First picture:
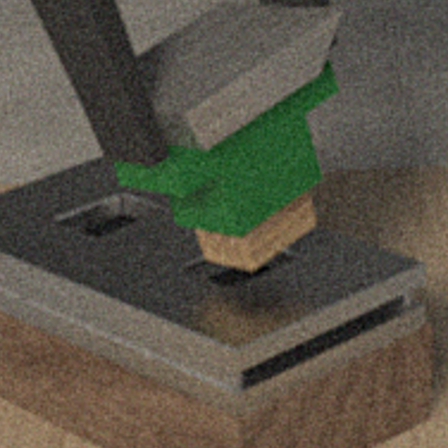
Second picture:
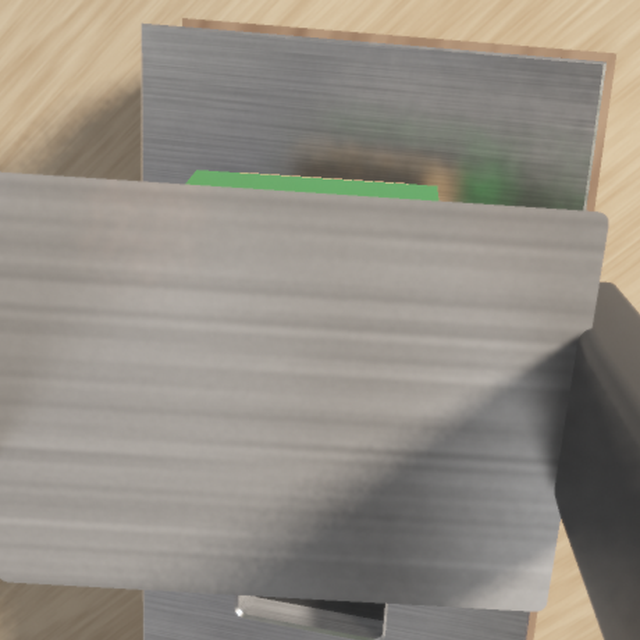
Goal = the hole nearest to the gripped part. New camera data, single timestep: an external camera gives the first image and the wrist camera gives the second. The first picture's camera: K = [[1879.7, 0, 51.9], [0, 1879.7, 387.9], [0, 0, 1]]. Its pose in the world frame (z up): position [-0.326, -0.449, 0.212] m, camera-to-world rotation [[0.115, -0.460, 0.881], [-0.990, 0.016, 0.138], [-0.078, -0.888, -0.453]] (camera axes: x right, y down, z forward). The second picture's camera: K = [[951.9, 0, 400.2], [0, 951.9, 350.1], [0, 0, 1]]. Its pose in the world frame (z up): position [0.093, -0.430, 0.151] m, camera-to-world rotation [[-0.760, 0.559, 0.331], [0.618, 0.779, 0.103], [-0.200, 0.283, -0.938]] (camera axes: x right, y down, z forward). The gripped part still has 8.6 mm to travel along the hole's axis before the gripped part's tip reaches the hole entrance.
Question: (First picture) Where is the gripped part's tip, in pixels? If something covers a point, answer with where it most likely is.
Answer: (261, 242)
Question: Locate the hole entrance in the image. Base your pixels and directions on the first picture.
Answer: (239, 262)
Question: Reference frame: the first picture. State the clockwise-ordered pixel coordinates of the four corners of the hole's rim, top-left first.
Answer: (178, 268), (249, 238), (301, 256), (229, 287)
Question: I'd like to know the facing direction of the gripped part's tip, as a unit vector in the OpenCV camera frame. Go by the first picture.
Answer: [0.31, 0.83, 0.47]
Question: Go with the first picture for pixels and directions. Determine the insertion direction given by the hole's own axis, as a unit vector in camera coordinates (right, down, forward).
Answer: [0.08, 0.89, 0.45]
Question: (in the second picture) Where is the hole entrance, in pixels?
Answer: (328, 286)
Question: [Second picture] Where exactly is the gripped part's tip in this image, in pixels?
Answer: (321, 237)
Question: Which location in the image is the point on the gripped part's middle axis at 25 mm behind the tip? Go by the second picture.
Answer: (306, 299)
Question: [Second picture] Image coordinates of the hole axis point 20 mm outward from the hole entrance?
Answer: (289, 317)
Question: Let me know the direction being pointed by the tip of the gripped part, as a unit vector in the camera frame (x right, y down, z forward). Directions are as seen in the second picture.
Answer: [0.00, -0.42, 0.91]
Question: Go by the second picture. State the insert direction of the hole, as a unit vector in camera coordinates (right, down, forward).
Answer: [0.20, -0.28, 0.94]
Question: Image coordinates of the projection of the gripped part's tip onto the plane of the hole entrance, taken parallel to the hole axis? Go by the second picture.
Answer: (337, 228)
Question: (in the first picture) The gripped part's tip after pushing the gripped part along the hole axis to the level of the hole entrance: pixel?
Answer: (262, 272)
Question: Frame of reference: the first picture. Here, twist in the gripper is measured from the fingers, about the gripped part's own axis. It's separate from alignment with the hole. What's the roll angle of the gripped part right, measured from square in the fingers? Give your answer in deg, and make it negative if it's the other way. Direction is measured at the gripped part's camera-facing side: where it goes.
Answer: 0
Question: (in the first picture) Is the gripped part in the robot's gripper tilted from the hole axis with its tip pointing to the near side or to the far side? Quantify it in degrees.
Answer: 3° to the far side
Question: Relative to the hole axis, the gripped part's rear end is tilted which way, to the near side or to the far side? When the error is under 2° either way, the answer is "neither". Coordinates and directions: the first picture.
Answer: near side
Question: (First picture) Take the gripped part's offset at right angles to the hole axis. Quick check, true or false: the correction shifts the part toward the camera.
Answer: False
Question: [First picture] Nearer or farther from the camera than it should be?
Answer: nearer
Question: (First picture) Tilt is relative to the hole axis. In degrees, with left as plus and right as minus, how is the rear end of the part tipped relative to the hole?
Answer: +13°
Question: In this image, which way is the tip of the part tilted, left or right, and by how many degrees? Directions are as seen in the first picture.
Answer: Right, 13 degrees
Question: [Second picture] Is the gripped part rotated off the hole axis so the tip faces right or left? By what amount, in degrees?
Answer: 11° left
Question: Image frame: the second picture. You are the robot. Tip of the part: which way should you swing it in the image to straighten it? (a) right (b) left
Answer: a
